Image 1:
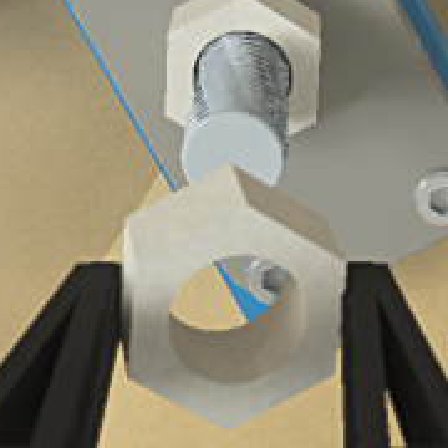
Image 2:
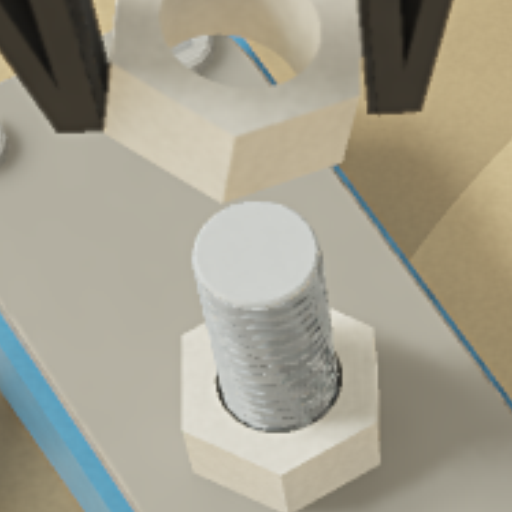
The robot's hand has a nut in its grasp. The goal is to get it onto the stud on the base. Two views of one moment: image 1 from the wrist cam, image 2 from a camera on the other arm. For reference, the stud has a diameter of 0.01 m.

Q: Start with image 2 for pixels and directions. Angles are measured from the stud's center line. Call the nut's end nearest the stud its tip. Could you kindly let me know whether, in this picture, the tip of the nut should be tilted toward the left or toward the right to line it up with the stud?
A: The tip should be tilted toward the right.
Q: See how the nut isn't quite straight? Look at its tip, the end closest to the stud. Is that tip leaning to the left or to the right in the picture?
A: Left
